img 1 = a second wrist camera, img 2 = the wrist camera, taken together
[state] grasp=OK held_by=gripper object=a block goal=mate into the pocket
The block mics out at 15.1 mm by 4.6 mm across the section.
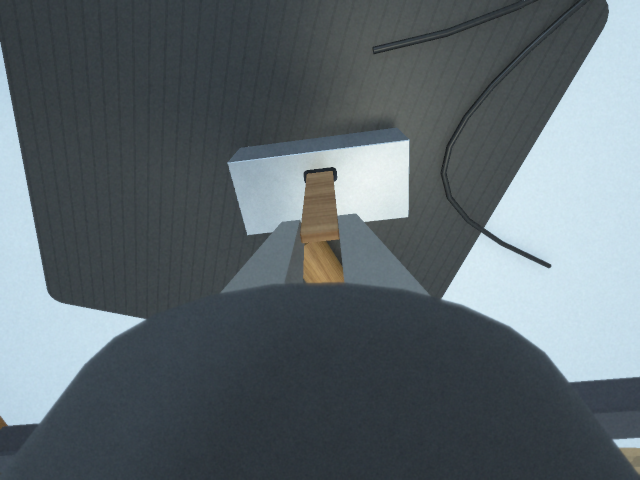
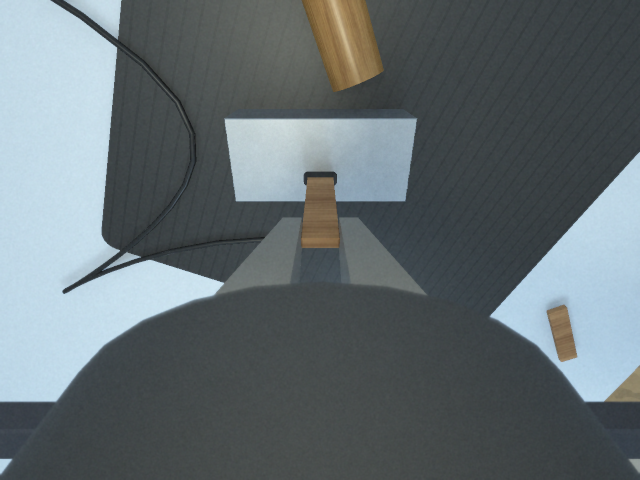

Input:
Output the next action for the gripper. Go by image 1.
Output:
It's lined up and straight, so slide it straight in.

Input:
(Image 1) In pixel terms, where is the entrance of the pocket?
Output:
(320, 176)

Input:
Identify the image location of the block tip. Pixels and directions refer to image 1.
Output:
(320, 175)

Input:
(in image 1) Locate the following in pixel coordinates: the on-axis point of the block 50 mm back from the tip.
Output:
(320, 212)

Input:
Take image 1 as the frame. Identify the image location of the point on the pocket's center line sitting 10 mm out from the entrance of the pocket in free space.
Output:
(320, 182)

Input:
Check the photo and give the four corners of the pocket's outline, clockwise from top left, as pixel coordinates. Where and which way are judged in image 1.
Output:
(302, 170), (336, 166), (337, 181), (304, 185)

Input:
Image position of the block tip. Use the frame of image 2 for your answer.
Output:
(320, 180)

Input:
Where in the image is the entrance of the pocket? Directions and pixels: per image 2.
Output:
(320, 178)

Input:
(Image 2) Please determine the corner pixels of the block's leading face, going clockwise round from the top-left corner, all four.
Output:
(308, 178), (332, 178), (332, 183), (308, 183)

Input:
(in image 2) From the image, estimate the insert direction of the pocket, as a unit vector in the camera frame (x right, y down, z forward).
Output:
[0.00, -0.50, 0.87]

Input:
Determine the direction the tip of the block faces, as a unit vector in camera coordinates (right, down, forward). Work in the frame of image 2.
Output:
[0.00, -0.50, 0.87]

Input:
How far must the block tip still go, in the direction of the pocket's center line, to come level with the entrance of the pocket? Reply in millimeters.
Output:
1.5 mm

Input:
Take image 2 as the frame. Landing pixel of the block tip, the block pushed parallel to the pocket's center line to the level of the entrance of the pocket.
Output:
(320, 180)

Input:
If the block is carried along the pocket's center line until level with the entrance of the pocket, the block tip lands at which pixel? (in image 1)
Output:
(320, 175)
